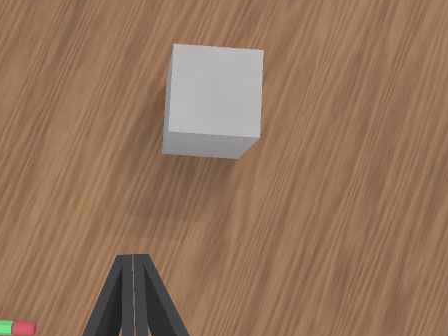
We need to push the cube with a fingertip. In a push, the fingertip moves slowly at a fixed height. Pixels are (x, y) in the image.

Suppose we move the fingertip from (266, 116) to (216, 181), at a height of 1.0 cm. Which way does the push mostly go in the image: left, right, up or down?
down

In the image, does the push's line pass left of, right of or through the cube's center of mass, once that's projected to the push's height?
Right of it

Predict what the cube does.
It slides, and turns clockwise by about 25° (seen from above).
